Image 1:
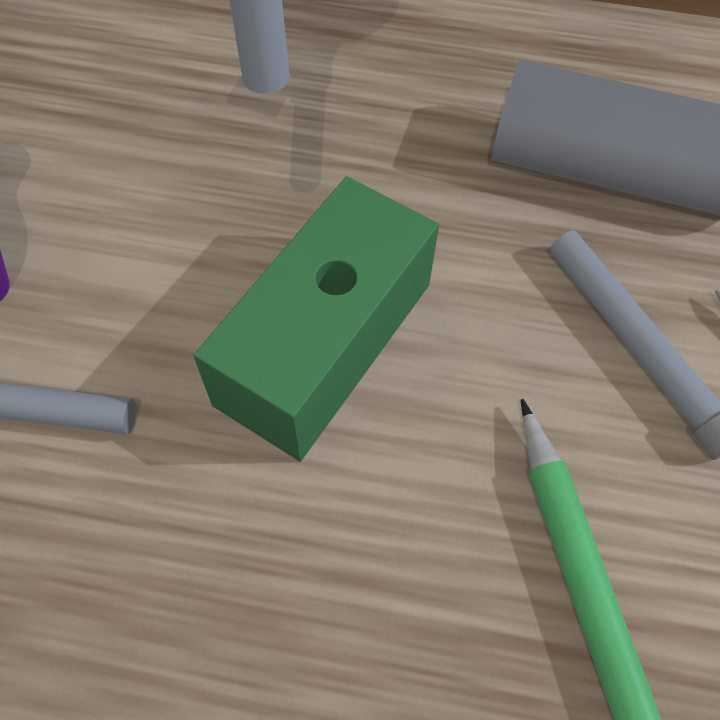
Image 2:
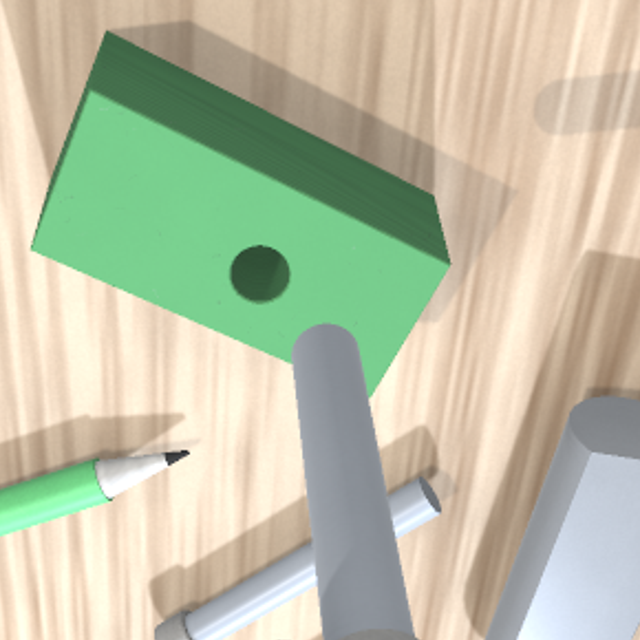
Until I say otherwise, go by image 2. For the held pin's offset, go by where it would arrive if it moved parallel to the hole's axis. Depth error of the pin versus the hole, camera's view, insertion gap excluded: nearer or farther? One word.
nearer

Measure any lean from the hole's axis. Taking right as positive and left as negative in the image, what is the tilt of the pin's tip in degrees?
-2°

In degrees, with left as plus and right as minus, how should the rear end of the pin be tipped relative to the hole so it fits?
+2°

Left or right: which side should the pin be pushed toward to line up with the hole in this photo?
left

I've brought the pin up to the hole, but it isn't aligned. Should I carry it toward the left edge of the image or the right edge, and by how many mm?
The left edge, 10.9 mm

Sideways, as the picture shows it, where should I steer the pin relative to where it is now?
Further left
